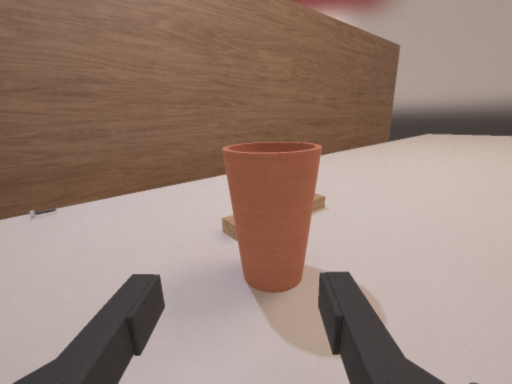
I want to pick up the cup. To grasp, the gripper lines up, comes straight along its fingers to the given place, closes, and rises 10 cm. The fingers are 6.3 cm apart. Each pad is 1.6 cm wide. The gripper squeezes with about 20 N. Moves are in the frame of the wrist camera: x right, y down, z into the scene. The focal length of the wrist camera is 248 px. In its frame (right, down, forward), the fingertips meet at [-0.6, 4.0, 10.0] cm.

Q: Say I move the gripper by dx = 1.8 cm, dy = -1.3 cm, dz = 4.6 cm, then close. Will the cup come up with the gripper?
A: No

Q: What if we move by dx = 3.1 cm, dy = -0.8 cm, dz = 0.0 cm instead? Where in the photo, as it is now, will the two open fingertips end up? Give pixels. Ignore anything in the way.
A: [239, 272] and [396, 270]

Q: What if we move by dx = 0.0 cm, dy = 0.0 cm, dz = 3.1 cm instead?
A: [185, 267] and [303, 265]
